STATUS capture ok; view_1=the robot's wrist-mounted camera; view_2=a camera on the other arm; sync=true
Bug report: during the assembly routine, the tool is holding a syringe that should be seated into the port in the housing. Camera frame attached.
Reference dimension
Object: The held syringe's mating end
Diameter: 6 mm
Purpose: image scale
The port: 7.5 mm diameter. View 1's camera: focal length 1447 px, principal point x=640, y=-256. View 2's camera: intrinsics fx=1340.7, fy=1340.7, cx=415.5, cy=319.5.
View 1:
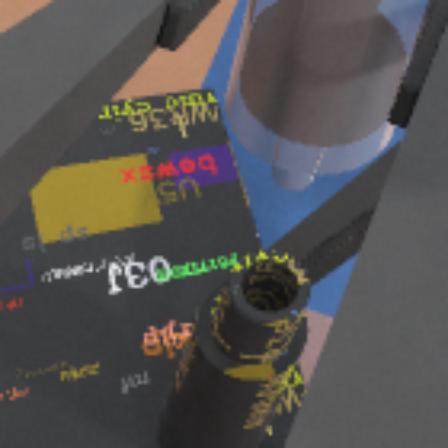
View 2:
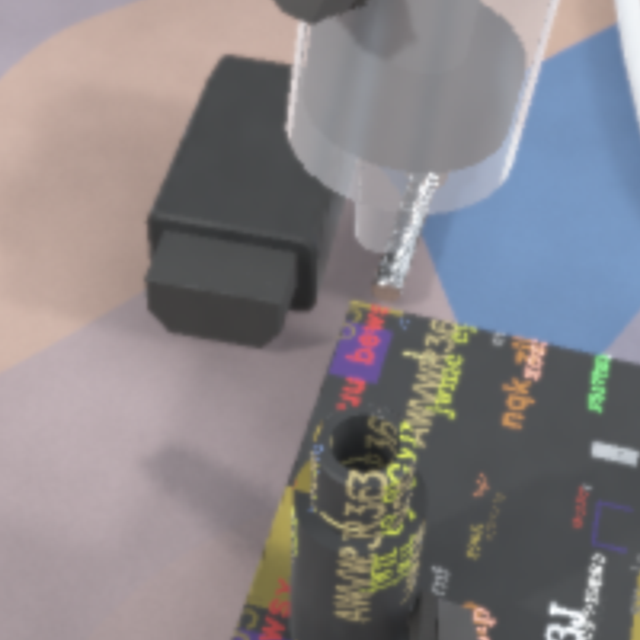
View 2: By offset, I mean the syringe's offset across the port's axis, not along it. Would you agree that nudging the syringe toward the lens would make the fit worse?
No

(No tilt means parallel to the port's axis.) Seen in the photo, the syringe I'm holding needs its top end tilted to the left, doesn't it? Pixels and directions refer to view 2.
Yes

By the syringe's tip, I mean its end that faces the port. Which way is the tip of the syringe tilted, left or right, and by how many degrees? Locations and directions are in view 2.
Left, 4.6 degrees

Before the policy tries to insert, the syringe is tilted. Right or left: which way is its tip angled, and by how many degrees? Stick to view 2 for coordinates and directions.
Left, 4.6 degrees
